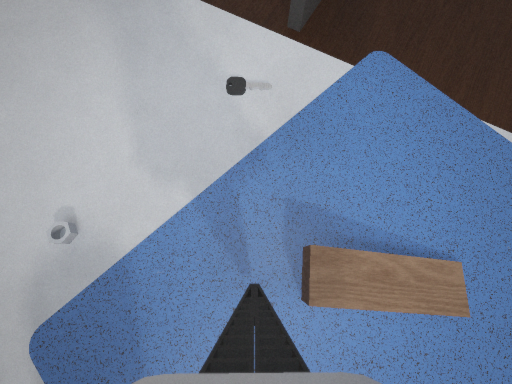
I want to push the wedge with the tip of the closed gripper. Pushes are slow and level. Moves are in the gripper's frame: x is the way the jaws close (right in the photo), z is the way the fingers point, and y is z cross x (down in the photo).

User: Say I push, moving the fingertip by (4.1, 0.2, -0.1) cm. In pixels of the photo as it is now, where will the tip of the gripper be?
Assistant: (315, 297)

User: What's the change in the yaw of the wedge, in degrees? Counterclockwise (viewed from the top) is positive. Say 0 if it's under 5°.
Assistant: 0

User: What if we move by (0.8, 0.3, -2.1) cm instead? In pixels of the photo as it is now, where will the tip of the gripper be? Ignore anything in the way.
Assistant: (268, 318)
